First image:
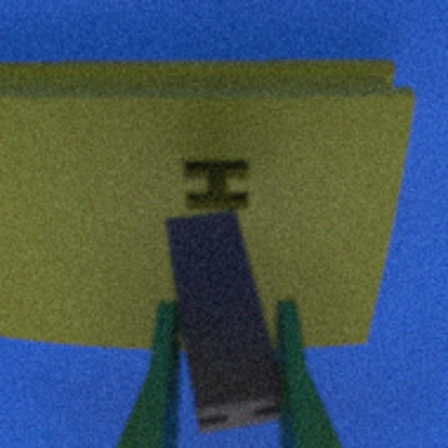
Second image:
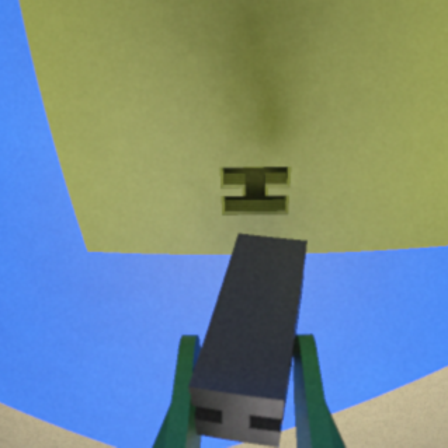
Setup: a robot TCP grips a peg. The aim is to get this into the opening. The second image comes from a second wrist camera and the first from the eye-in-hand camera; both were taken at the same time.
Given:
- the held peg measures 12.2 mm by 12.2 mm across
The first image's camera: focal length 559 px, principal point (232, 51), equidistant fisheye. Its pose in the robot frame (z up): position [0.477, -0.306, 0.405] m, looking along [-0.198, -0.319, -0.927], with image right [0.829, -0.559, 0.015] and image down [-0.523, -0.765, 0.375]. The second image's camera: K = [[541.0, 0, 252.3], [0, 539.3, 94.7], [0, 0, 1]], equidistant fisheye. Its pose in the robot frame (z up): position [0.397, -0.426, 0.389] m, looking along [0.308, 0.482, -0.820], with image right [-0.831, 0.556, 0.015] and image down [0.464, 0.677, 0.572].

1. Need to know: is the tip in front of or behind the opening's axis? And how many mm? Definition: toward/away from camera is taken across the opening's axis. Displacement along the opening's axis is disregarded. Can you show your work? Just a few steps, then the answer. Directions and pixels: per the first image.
The first image: tip at (201, 235), opening at (216, 187)
The second image: tip at (271, 263), opening at (255, 192)
Let g be the gap along the axis, d the offset away from the first image's camera, and s the offset to the right in the first image
s ≈ -2.6 mm
In the first image it looks 8.6 mm out along the axis: 0.59 g + 0.81 d + 0.02 s = 8.6
In the second image it looks 13.1 mm out along the axis: 0.71 g - 0.7 d - 0.05 s = 13.1
Solving: g = 16.8 mm, d = -1.5 mm
Answer: 1.5 mm in front

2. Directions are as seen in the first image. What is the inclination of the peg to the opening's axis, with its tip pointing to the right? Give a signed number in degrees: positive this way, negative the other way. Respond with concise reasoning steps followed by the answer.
Tip at (201, 235)
30 mm back along its center line: (234, 391)
If it were straight, that would be at (195, 373)
The difference has a component of 40.5 px to the right
At about 7.15 px/mm, that's 40.5 / 7.15 = 5.7 mm
Its rear end leans asin(5.7 / 30) = 11° that way, so its tip points to the left
Answer: -11

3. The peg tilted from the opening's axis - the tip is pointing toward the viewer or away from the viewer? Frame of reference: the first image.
Toward
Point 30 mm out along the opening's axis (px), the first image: (215, 295)
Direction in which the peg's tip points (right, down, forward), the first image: [-0.19, -0.56, 0.81]
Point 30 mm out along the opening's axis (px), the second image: (258, 321)
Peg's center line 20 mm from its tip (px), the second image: (253, 345)
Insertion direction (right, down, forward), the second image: [-0.02, -0.57, 0.82]
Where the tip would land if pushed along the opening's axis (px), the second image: (268, 197)
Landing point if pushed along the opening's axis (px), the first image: (204, 181)

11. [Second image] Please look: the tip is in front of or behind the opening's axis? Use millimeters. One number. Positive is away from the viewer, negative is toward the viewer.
1.7

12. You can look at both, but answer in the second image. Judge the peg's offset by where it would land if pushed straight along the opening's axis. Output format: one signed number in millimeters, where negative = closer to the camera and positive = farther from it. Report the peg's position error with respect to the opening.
1.7

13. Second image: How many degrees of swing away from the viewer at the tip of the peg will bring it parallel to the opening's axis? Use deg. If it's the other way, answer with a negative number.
-13

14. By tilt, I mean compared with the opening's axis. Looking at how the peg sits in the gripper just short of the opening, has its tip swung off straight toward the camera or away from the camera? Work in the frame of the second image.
Its tip has swung 13° away from the camera.
